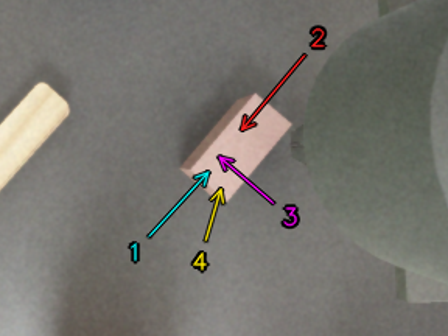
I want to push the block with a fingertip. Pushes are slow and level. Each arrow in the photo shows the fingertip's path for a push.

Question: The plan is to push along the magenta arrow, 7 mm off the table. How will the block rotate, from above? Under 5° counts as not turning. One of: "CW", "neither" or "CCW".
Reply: CW
